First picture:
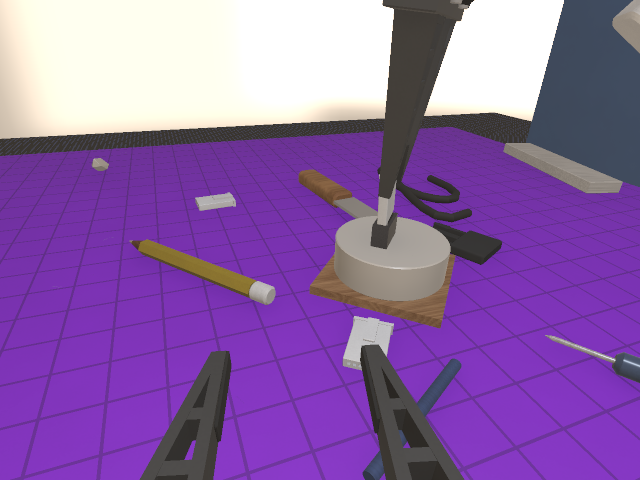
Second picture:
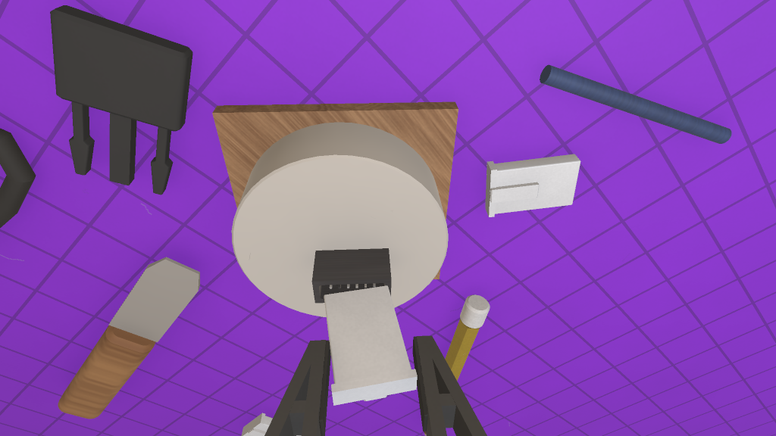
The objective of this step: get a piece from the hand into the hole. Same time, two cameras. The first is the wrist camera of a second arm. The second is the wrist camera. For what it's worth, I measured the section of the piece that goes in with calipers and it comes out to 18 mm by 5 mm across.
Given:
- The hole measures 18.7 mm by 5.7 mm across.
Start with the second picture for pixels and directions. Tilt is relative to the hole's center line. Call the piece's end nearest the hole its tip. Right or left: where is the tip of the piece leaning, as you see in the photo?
left
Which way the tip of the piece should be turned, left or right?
It should be turned to the right.
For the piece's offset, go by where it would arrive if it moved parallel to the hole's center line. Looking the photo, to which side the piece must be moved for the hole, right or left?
Left
